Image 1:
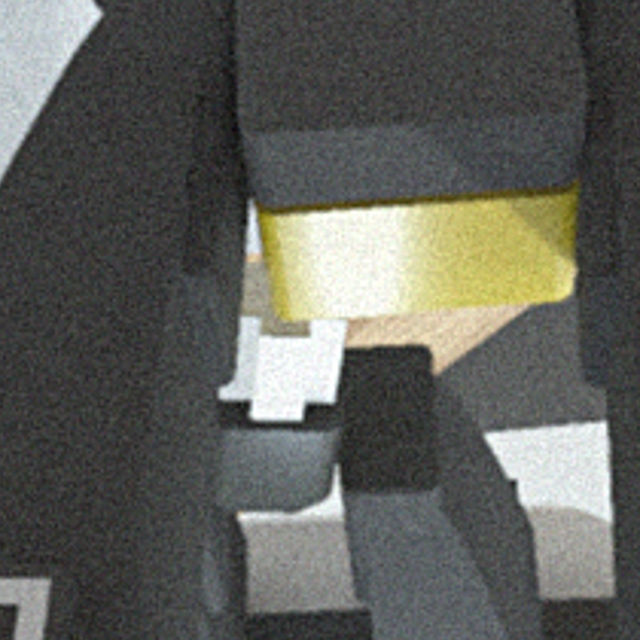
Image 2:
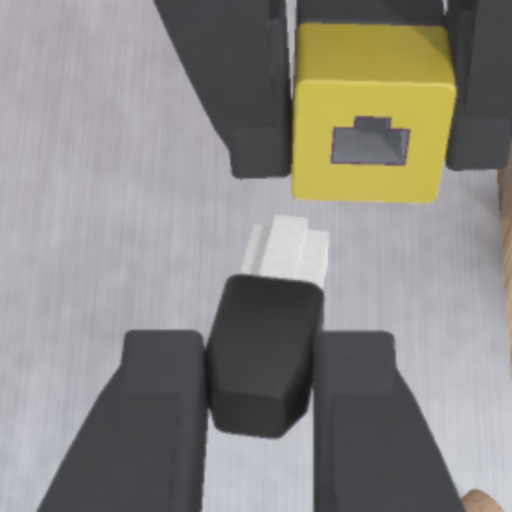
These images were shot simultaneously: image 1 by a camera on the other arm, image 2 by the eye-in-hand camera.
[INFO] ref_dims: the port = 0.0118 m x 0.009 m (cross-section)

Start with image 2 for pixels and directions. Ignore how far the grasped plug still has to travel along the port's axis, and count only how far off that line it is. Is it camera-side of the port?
No.
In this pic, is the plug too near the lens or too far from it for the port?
Too far
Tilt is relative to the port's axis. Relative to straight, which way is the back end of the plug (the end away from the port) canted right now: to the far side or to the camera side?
Camera side
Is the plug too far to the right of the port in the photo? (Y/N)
N
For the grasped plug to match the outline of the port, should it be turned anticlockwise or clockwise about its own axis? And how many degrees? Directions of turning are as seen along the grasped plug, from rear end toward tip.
Clockwise, 2 degrees
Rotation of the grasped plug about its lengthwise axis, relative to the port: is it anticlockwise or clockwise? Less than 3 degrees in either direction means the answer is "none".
none
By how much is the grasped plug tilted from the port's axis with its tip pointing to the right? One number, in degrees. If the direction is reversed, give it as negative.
9
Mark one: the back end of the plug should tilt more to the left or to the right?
right
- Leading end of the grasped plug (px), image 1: (286, 288)
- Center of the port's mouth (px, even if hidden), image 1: (413, 190)
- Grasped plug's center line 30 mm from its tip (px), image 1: (267, 449)
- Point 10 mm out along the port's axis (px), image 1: (416, 252)
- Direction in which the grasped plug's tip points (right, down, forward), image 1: [0.12, -0.68, -0.72]
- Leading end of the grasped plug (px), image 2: (291, 243)
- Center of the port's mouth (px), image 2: (369, 146)
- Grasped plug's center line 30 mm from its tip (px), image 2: (256, 381)
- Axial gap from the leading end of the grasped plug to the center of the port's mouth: 20 mm
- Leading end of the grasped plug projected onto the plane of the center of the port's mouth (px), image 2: (292, 160)
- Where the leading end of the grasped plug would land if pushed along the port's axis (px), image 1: (267, 170)
